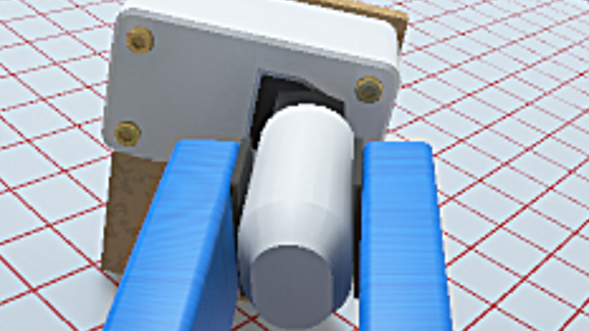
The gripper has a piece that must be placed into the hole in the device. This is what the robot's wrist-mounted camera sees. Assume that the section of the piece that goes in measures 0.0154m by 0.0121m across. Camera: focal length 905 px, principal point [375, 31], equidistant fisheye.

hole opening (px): [286, 118]
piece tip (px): [313, 127]
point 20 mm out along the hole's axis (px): [277, 173]
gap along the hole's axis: 0 mm
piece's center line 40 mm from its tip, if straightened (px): [299, 253]
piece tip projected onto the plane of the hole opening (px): [313, 126]
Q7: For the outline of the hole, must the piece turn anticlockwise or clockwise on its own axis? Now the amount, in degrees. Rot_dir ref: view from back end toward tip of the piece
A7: clockwise, 13°
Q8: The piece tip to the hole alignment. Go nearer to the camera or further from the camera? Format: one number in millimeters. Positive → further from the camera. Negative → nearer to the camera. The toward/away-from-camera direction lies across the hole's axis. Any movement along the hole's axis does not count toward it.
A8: -1
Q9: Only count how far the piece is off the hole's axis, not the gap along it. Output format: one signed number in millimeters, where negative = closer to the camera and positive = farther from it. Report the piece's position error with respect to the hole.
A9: 1
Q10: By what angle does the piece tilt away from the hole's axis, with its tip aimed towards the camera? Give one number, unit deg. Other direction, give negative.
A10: -1
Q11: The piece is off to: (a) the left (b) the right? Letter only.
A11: b
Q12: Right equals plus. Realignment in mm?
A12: -5 mm
